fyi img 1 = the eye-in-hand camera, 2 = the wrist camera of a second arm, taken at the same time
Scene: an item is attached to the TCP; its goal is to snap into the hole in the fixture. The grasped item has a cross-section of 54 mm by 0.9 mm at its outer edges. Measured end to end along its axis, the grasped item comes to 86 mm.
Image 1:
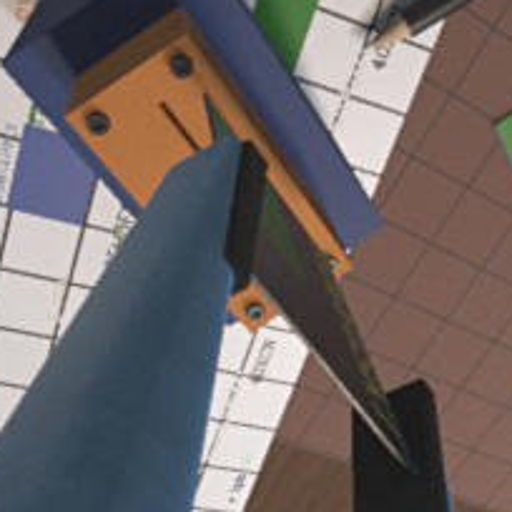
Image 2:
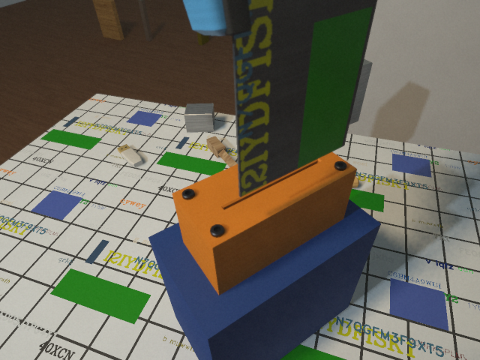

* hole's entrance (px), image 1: [225, 186]
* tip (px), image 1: [269, 182]
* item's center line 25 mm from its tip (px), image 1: [284, 224]
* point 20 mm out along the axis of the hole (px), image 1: [232, 217]
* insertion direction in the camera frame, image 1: [-0.23, -0.48, 0.85]
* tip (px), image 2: [295, 169]
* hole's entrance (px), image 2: [274, 182]
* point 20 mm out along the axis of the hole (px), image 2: [276, 146]
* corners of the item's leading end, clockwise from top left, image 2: [242, 194], [340, 146], [342, 147], [243, 196]
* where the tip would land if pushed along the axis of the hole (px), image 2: [292, 197]
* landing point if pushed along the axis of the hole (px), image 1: [262, 160]
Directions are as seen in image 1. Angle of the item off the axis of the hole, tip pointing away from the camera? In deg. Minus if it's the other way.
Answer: 0
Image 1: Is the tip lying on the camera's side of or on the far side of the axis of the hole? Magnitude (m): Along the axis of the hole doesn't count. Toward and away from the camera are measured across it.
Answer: 0.0045 m to the camera's side
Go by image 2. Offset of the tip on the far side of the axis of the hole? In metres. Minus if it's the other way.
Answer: -0.0086
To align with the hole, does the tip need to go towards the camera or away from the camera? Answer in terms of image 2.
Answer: away
